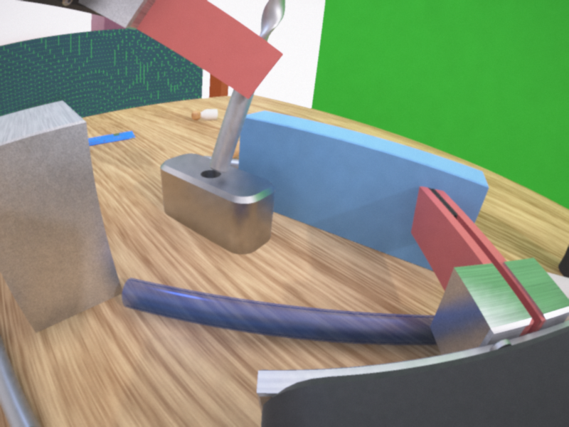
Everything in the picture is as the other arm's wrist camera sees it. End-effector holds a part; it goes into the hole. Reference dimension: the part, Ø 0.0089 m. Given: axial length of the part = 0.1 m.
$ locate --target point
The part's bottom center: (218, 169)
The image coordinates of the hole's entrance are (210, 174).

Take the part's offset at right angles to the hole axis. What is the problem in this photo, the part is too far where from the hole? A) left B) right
B

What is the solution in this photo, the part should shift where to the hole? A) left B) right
A

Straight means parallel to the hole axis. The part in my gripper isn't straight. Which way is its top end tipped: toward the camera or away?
Away from the camera.

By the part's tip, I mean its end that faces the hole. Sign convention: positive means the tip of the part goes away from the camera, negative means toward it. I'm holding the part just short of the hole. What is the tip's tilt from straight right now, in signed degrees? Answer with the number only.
-5.3

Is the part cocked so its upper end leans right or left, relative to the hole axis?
right

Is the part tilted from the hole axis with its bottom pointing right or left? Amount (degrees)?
15.6° left

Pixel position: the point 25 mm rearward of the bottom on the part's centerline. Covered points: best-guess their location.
(235, 114)

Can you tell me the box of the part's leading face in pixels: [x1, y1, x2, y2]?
[210, 166, 225, 172]

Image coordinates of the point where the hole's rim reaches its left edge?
(200, 174)

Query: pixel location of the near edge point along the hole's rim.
(210, 178)

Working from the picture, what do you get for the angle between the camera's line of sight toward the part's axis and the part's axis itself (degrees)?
73.5

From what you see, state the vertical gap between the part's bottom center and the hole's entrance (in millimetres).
2.6

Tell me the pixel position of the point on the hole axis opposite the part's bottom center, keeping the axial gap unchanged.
(210, 168)

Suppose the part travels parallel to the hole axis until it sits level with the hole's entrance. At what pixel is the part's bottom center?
(218, 175)
